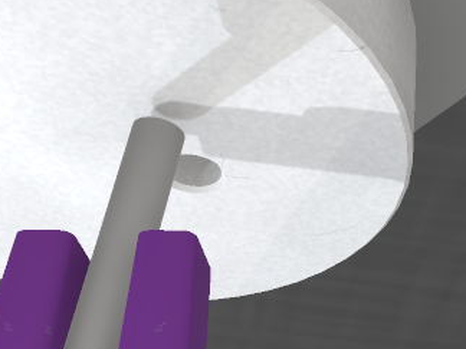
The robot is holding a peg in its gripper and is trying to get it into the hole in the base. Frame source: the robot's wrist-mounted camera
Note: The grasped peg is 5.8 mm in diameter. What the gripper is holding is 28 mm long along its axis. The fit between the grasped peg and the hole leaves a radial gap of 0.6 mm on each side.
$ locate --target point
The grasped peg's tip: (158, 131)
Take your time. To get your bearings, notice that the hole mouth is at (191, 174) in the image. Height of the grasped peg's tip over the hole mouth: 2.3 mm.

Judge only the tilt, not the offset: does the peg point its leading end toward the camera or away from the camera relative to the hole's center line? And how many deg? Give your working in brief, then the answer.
Leading end at (158, 131)
20 mm back along its center line: (112, 291)
If it were straight, that would be at (129, 287)
The difference has a component of 8.3 px away from the camera
At about 4.54 px/mm, that's 8.3 / 4.54 = 1.8 mm
Its back end leans asin(1.8 / 20) = 5° that way, so its leading end points toward the camera
=> toward, 5°
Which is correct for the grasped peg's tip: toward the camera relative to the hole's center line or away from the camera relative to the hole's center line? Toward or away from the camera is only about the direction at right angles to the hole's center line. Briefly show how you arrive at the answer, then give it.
Leading end at (158, 131), hole at (191, 174)
Gap along the axis ≈ 2.3 mm
Pushed straight in, it lands at (162, 115)
Its miss has a component of 52.0 px toward the camera
Scale that way ≈ 4.93 px/mm
Offset = 52.0 / 4.93 = 10.5 mm
=> toward
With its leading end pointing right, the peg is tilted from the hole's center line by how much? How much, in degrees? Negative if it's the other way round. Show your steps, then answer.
Leading end at (158, 131)
20 mm back along its center line: (112, 291)
If it were straight, that would be at (129, 287)
The difference has a component of 16.5 px left
At about 10.16 px/mm, that's 16.5 / 10.16 = 1.6 mm
Its back end leans asin(1.6 / 20) = 5° that way, so its leading end points right
=> 5
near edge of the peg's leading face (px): (160, 118)
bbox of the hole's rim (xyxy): [162, 157, 220, 190]
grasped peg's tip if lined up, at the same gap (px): (189, 189)
